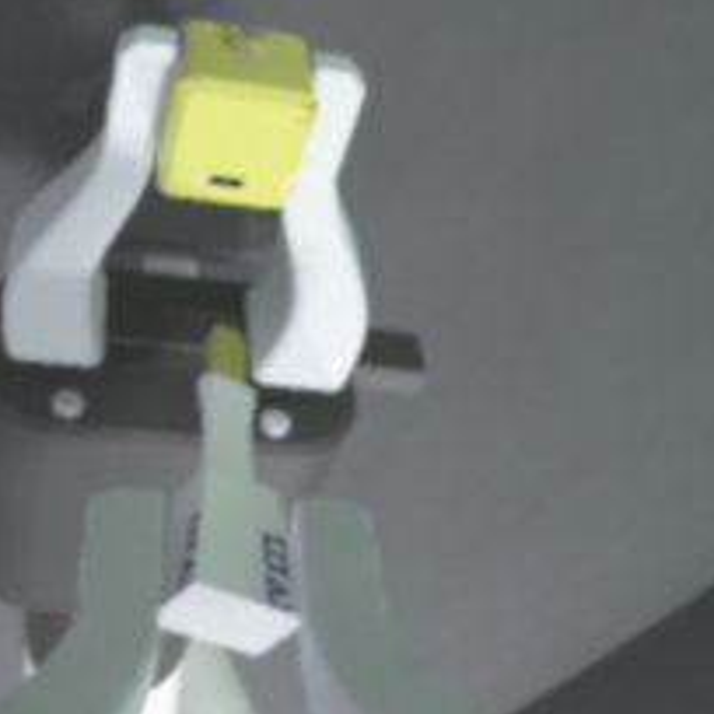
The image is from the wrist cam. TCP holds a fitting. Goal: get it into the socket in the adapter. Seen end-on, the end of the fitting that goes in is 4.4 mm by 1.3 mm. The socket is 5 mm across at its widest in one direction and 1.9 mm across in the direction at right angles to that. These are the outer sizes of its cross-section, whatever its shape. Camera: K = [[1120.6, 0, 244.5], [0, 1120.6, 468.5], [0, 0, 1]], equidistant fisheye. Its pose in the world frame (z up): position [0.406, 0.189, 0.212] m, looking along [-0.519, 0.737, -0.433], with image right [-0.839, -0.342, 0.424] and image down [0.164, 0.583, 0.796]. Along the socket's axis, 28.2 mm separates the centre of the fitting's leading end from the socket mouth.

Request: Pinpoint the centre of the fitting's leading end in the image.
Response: [227, 330]
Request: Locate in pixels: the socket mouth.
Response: [226, 181]
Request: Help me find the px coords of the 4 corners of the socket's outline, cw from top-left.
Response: [208, 173], [245, 178], [242, 189], [206, 185]
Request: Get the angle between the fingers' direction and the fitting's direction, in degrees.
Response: 14
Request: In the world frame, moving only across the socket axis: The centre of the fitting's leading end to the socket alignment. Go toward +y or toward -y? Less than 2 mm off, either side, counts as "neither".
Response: neither
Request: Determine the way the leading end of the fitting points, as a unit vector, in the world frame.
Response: [-0.43, -0.03, -0.90]
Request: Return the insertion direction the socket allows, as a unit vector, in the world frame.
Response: [-0.40, 0.00, -0.92]
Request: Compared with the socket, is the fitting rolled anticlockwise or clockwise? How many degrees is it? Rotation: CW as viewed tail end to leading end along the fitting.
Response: Unclear from this view: somewhere between 25 degrees clockwise and 7 degrees anticlockwise. I'd look again from closer, or from another side.
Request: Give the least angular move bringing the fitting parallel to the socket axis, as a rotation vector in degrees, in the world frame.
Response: [2, -2, -1]
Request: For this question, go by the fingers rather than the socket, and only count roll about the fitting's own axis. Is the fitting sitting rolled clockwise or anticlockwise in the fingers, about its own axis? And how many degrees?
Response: Can't tell exactly from this view: somewhere between 53 degrees clockwise and 21 degrees clockwise. A closer look or another angle would help.
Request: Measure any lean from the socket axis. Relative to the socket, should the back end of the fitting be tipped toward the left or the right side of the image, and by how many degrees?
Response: Toward the right side, 3 degrees
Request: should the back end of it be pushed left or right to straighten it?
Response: right
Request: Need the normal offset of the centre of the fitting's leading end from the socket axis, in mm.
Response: 1
